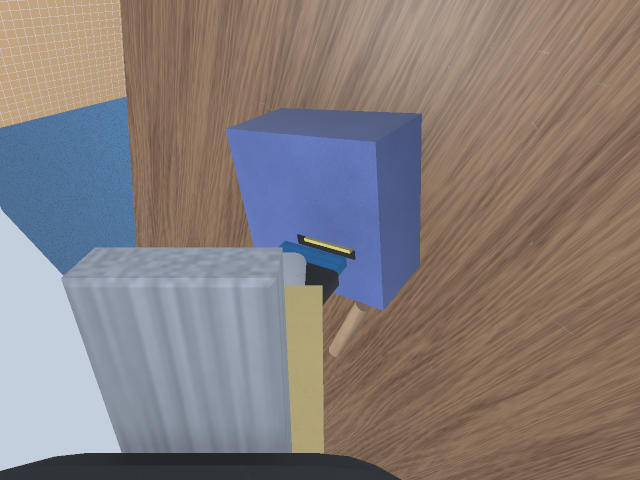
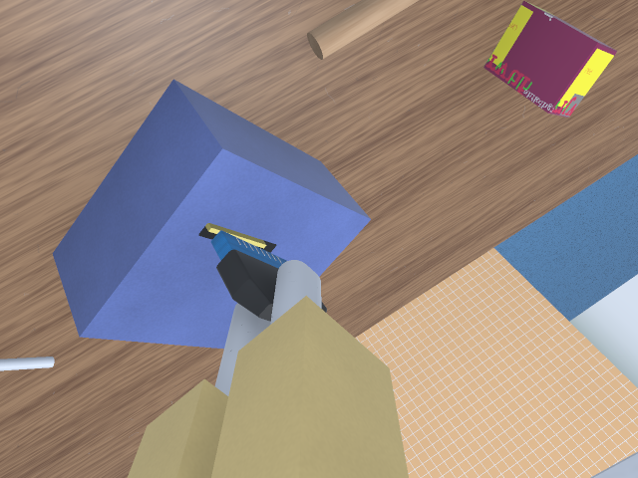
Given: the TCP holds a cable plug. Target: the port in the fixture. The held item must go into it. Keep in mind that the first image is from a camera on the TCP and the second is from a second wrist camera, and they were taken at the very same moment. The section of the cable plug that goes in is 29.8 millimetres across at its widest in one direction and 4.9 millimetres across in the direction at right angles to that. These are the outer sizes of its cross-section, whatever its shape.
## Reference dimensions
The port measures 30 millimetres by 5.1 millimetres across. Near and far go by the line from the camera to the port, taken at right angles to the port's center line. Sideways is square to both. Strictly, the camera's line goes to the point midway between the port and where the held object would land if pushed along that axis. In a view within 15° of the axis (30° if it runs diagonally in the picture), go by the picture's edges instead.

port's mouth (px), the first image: [324, 246]
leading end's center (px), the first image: [315, 253]
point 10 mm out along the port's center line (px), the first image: [310, 258]
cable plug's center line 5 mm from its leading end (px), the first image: [308, 259]
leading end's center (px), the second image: [251, 252]
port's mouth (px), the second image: [240, 240]
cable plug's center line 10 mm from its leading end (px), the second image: [264, 273]
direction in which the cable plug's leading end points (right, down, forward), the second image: [-0.46, -0.61, 0.65]
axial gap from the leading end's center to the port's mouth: 5.4 mm
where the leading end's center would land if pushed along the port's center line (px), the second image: [244, 240]
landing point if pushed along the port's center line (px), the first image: [322, 246]
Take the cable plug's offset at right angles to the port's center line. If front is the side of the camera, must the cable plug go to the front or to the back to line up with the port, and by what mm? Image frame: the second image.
To the front, 0.9 mm.
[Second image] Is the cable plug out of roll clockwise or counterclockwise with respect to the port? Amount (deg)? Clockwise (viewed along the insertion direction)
4° clockwise
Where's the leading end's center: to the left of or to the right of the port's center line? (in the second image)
right
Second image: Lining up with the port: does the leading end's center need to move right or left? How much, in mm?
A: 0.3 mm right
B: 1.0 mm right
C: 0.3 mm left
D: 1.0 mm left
D
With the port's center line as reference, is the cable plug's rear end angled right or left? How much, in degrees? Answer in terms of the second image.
1° left
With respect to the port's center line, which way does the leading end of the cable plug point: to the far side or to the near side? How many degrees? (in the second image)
6° to the far side
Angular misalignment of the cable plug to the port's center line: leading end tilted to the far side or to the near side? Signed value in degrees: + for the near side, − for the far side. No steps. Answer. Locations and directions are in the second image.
-6
